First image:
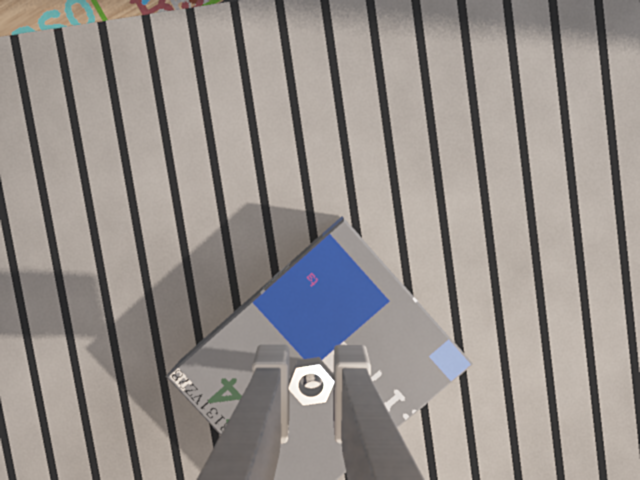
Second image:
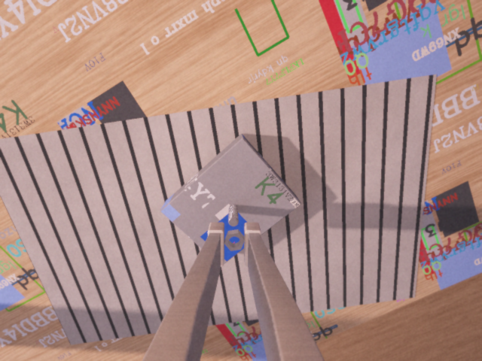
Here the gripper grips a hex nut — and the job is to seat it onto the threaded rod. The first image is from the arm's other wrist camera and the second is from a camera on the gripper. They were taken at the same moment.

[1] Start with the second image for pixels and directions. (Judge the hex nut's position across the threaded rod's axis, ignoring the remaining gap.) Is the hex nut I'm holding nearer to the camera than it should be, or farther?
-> It's farther than it should be.

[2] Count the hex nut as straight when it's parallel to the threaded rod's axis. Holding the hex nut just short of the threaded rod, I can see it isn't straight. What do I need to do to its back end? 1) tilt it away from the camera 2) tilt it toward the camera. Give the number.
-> 1

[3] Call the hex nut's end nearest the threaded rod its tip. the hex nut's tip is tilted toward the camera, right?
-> no
